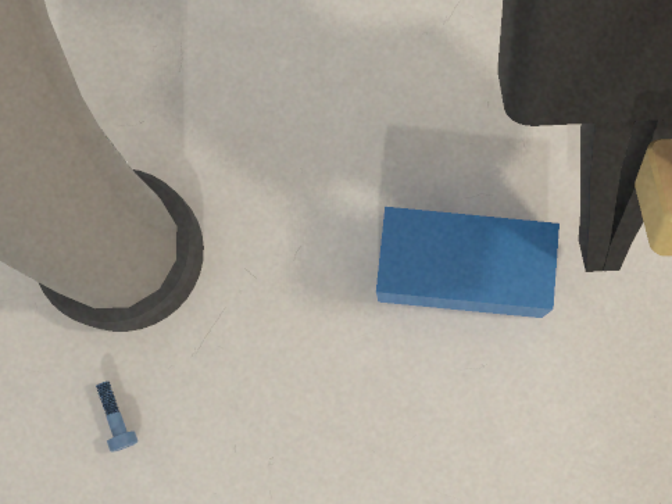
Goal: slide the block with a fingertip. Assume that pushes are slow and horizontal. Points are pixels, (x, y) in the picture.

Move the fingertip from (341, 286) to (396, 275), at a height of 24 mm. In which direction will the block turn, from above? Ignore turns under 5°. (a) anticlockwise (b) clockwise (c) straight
c
